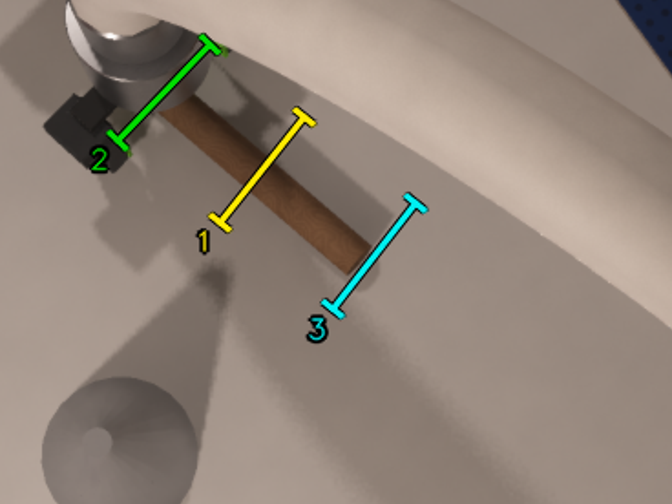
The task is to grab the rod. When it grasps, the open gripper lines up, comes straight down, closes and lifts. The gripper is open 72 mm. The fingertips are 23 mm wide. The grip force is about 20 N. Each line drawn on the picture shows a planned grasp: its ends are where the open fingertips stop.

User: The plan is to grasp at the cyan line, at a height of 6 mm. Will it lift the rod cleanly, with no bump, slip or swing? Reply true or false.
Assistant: true
